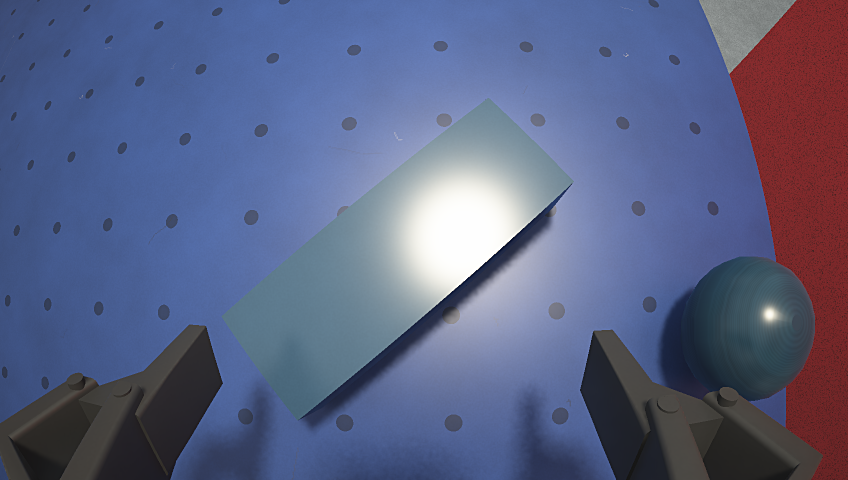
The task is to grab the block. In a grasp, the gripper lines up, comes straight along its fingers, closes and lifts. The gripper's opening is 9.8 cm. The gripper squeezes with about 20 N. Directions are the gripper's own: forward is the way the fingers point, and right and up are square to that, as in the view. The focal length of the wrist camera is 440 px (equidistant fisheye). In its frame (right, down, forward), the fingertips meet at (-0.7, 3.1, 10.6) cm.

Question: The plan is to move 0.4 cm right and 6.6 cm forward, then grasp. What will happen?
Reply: A finger hits the block on the way in.
